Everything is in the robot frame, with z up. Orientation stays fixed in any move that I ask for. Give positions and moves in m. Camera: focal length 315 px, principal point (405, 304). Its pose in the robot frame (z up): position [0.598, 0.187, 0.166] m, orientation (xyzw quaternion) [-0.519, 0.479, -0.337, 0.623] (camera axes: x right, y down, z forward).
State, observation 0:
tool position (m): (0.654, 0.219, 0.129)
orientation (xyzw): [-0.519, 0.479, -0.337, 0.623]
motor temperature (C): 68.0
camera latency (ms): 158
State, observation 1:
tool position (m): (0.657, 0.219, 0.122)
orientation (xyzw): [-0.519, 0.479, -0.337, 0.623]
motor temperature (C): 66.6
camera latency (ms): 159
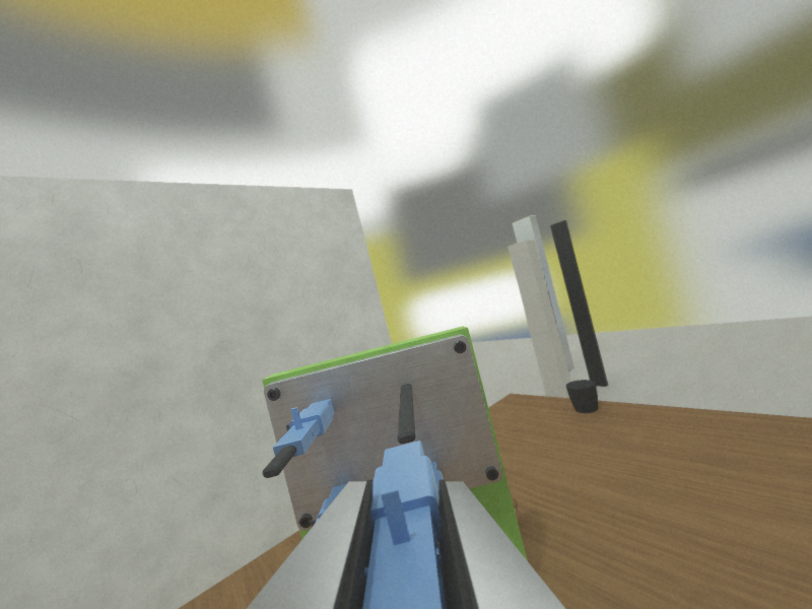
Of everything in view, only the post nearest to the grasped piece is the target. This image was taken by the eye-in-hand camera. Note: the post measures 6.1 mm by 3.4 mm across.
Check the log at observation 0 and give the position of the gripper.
(0.654, 0.219, 0.129)
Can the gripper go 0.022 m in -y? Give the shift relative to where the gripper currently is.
(0.000, -0.022, 0.000)
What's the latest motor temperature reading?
66.6 C
